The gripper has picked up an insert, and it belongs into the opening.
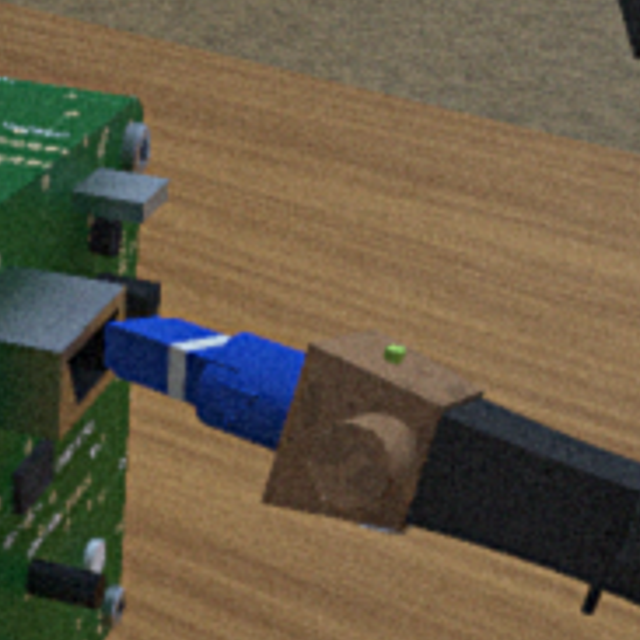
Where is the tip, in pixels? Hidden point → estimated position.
(124, 341)

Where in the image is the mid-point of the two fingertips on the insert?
(626, 522)

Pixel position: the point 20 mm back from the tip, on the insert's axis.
(313, 410)

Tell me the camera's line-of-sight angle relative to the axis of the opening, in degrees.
72

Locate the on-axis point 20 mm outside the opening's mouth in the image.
(294, 399)

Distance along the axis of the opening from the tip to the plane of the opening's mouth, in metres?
0.0026 m

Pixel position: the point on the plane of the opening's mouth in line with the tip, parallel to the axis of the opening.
(99, 336)

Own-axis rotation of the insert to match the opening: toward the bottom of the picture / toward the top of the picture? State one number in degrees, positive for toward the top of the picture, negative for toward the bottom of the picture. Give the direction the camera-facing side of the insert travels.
-16

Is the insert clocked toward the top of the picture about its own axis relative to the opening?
yes

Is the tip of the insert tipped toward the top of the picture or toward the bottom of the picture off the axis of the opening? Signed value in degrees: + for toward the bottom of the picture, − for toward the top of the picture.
-9

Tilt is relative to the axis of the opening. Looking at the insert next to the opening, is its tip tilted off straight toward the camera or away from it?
Its tip is tilted off away from the camera.

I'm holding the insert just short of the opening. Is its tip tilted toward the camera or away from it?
Away from the camera.
